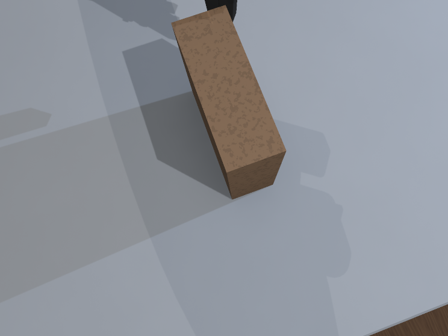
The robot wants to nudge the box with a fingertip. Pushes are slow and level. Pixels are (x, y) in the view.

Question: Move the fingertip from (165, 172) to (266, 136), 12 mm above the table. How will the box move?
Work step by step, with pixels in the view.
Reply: In the view, it goes mostly right.
The center of mass is at (229, 115). Projected to the push's height, it's at (231, 132).
The push's line passes below the center of mass.
Pushing right, below the center of mass, turns it counterclockwise.
Answer: It slides, and turns counterclockwise by about 50° (seen from above).
